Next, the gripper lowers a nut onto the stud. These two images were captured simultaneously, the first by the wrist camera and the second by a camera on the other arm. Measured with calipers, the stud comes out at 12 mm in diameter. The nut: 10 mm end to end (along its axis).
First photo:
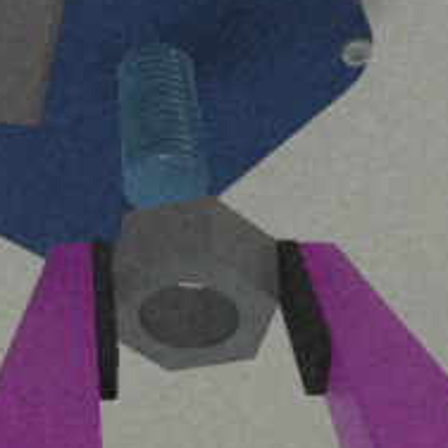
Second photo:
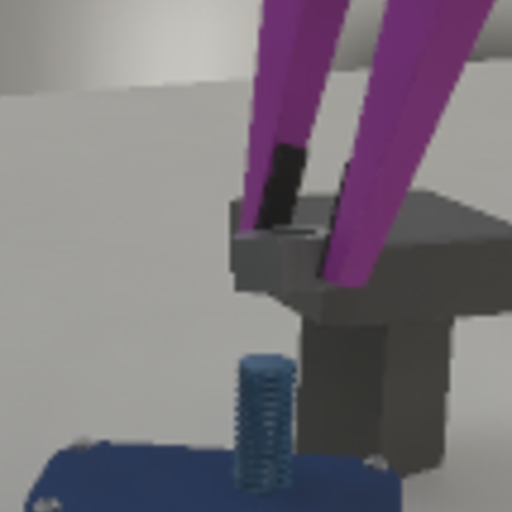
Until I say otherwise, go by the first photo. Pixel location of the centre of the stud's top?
(166,186)
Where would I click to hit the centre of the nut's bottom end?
(192,254)
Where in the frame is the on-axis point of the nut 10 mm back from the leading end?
(188,316)
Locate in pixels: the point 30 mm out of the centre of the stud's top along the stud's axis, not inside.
(184,364)
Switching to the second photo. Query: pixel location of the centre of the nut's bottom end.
(287,286)
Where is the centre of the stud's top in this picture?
(266,361)
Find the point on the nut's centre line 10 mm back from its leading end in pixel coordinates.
(286,234)
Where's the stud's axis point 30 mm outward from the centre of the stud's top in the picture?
(272,209)
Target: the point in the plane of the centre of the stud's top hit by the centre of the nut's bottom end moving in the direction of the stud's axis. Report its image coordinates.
(284,362)
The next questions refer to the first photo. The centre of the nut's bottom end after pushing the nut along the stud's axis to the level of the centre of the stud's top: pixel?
(182,172)
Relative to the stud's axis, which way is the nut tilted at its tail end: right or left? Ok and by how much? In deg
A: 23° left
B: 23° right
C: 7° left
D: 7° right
C
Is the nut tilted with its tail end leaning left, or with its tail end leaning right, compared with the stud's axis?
Left
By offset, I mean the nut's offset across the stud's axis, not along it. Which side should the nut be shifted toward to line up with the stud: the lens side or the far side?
the far side
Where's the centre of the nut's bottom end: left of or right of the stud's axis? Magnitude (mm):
2.4 mm right
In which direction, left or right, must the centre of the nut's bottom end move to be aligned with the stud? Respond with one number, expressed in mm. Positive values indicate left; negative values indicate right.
2.4
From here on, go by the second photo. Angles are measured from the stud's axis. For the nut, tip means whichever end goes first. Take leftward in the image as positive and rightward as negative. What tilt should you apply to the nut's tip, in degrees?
4°
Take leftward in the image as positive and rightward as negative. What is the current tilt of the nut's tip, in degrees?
-4°
